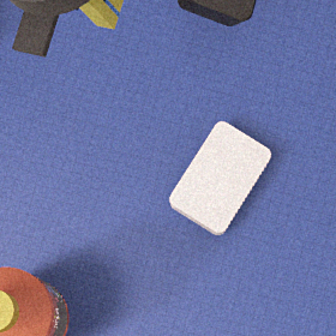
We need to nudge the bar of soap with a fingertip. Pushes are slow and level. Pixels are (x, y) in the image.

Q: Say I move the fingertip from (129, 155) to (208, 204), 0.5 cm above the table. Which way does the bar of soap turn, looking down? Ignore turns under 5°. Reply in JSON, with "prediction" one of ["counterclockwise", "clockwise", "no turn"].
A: {"prediction": "counterclockwise"}
